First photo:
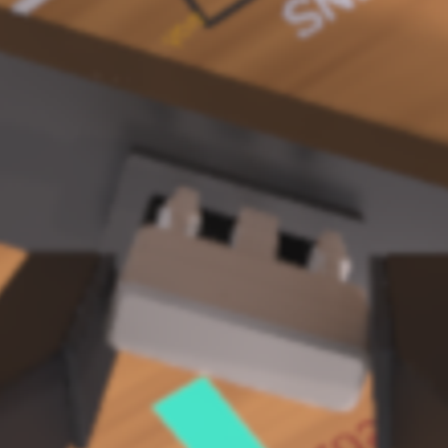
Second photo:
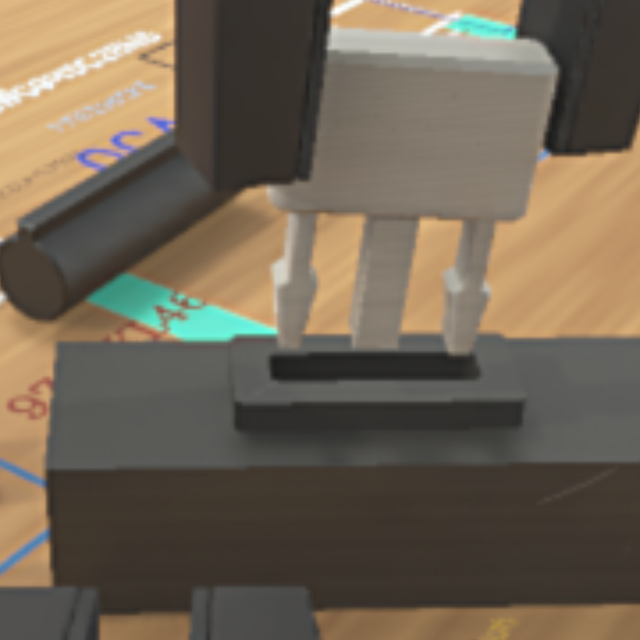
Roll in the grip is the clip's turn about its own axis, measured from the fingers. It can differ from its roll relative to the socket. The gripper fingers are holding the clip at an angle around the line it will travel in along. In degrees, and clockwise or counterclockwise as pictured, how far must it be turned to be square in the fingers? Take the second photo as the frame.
18 degrees, counterclockwise
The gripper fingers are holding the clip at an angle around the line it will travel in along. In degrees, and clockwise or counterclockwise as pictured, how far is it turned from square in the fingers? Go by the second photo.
18 degrees, clockwise
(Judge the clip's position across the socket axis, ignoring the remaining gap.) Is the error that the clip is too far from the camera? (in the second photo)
No
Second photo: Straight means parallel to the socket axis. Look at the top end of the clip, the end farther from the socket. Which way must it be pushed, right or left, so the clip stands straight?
Left
